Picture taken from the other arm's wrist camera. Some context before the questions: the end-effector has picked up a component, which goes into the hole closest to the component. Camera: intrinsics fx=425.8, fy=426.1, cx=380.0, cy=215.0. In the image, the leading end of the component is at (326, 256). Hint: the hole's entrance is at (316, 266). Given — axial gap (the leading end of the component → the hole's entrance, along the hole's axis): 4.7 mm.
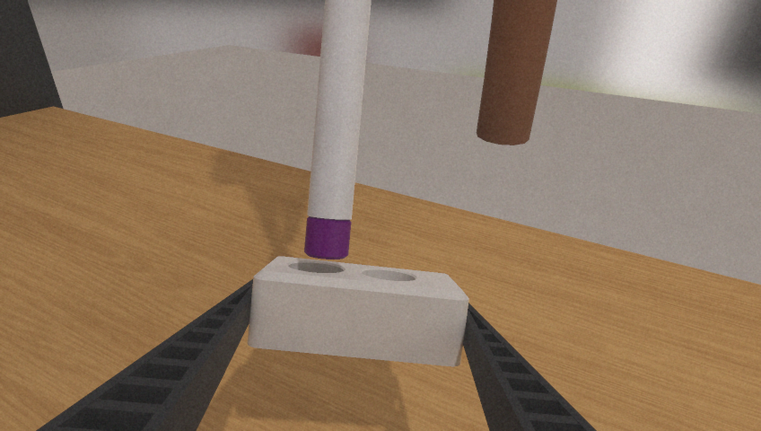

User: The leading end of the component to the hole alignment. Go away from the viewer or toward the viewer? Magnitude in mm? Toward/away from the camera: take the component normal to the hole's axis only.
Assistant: 4.7 mm away
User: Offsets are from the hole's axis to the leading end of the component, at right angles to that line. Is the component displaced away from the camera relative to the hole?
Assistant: No
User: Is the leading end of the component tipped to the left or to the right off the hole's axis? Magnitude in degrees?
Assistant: 1° right
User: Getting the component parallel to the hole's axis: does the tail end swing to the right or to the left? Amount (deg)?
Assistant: 1° right
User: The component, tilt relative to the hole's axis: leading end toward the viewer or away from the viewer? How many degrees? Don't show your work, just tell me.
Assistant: 0°
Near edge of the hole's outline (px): (315, 272)
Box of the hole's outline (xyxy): [288, 260, 343, 272]
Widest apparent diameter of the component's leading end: 38 px
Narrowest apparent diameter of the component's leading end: 6 px
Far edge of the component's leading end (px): (326, 253)
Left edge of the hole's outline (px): (288, 263)
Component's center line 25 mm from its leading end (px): (332, 180)
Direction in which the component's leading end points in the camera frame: [-0.09, 0.99, 0.06]
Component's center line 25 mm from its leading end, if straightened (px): (334, 180)
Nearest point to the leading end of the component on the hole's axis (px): (317, 252)
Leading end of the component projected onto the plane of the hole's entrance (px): (324, 270)
